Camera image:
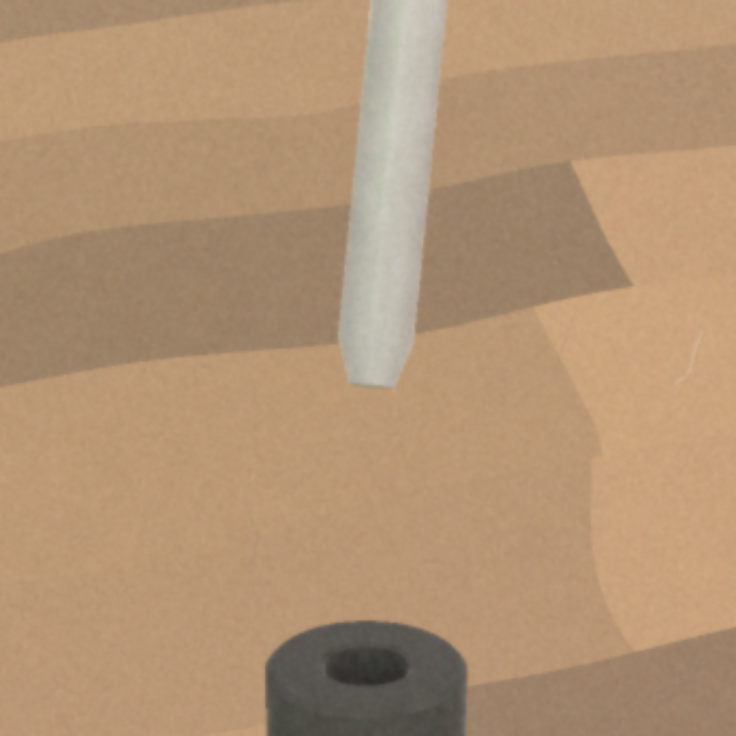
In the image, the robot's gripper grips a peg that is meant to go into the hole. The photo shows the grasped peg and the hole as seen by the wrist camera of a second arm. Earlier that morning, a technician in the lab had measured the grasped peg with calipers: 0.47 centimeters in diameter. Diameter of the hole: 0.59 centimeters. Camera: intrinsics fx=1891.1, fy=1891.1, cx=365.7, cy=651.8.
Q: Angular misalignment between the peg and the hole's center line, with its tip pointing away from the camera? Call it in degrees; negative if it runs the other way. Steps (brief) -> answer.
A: If it were straight, the peg would be seen about 70° from end-on
It's seen about 95° from end-on
Its rear end leans 95 - 70 = 25° further from the camera, so its tip points nearer to the camera
Answer: -25
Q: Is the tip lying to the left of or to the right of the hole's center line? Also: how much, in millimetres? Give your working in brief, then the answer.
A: Tip at (371, 386), hole at (366, 663)
Gap along the axis ≈ 20.4 mm
Pushed straight in, it lands at (370, 673)
Its miss has a component of 4.7 px to the right
Scale that way ≈ 14.72 px/mm
Offset = 4.7 / 14.72 = 0.3 mm
Answer: right, 0.3 mm
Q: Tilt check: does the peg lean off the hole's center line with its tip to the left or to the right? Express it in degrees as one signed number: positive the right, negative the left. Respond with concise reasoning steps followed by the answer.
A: Tip at (371, 386)
20 mm back along its center line: (402, 64)
If it were straight, that would be at (371, 56)
The difference has a component of 32.4 px to the right
At about 16.69 px/mm, that's 32.4 / 16.69 = 1.9 mm
Its rear end leans asin(1.9 / 20) = 5° that way, so its tip points to the left
Answer: -5
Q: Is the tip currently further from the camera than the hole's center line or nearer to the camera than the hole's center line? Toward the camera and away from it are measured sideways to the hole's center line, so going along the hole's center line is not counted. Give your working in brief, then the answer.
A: Tip at (371, 386), hole at (366, 663)
Gap along the axis ≈ 20.4 mm
Pushed straight in, it lands at (370, 673)
Its miss has a component of 10.2 px nearer to the camera
Scale that way ≈ 6.91 px/mm
Offset = 10.2 / 6.91 = 1.5 mm
Answer: nearer
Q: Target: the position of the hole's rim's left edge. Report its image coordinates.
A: (322, 663)
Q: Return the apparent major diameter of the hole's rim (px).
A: 86 px
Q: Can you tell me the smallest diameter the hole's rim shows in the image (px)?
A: 40 px
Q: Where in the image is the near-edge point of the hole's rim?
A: (366, 684)
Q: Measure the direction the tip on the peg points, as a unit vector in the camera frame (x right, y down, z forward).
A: [-0.10, 0.99, 0.05]
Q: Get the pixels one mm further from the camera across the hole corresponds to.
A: 6.8
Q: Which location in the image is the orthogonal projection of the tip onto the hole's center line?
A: (366, 378)
